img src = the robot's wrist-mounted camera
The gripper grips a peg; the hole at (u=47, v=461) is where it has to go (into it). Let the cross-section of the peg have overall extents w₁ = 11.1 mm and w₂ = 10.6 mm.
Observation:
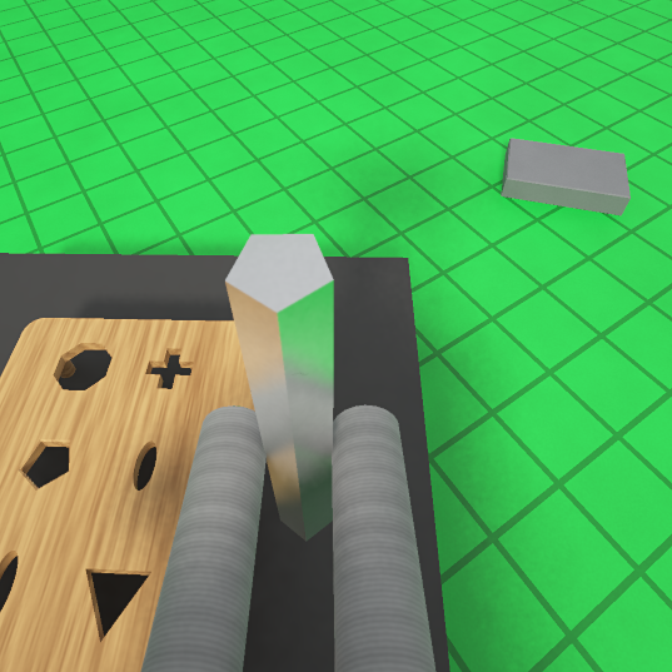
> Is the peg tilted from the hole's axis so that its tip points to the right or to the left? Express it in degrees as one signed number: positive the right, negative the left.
0
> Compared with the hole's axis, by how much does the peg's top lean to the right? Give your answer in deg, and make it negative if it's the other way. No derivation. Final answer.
0
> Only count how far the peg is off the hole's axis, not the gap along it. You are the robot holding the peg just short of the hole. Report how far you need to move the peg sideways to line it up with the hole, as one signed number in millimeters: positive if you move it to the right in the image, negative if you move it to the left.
-63.8 mm
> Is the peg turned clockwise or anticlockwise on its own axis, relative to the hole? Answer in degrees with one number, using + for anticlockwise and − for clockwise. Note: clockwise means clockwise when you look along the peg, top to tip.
2
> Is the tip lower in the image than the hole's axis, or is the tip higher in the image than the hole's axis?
Lower
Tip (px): [306, 511]
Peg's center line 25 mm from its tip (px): [301, 467]
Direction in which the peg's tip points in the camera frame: [0.03, 0.68, 0.74]
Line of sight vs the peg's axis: 17°
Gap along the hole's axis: 6.5 mm
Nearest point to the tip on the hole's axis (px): [36, 450]
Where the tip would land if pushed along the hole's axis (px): [307, 520]
